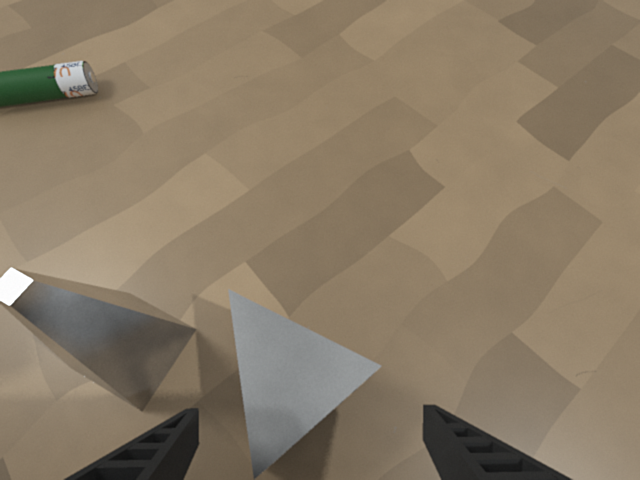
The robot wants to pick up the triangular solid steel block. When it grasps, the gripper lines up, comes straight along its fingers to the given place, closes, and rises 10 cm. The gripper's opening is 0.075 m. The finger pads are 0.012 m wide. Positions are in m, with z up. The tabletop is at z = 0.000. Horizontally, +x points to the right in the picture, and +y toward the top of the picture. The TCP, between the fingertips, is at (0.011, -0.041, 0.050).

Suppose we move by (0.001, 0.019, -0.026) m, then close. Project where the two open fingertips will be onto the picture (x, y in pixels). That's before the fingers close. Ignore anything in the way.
(225, 377) and (402, 374)

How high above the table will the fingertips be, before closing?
0.024 m

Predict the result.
It's held firmly, and lifts cleanly.

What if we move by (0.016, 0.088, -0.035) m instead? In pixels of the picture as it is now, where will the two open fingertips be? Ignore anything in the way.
(272, 240) and (414, 240)

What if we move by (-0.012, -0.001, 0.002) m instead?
(158, 429) and (387, 424)

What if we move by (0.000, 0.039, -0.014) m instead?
(222, 321) and (401, 319)
